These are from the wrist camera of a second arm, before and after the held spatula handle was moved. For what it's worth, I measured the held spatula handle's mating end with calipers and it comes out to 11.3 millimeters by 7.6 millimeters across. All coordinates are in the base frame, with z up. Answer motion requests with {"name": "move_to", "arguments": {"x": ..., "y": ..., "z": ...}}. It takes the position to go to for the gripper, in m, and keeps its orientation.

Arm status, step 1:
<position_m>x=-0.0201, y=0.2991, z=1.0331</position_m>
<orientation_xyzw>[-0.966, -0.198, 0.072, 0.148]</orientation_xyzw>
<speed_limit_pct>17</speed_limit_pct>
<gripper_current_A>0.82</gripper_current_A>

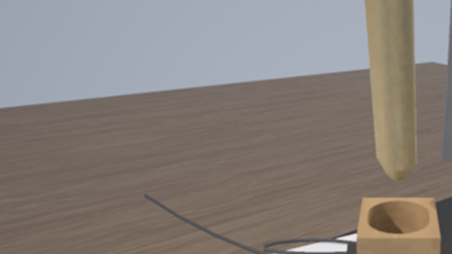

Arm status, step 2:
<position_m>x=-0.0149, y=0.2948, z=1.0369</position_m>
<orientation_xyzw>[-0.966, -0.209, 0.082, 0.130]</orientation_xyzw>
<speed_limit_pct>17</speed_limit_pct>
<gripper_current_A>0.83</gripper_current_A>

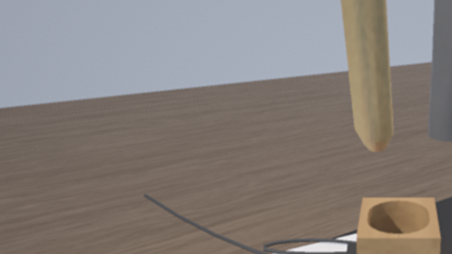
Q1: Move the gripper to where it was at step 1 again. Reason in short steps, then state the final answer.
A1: Now at x=-0.0149, y=0.2948, z=1.0369
Move by x=-0.0052, y=0.0043, z=-0.0038
x: -0.0149 - 0.0052 = -0.0201
y: 0.2948 + 0.0043 = 0.2991
z: 1.0369 - 0.0038 = 1.0331
Answer: {"name": "move_to", "arguments": {"x": -0.0201, "y": 0.2991, "z": 1.0331}}
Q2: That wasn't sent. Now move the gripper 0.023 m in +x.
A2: {"name": "move_to", "arguments": {"x": 0.0081, "y": 0.2948, "z": 1.0369}}
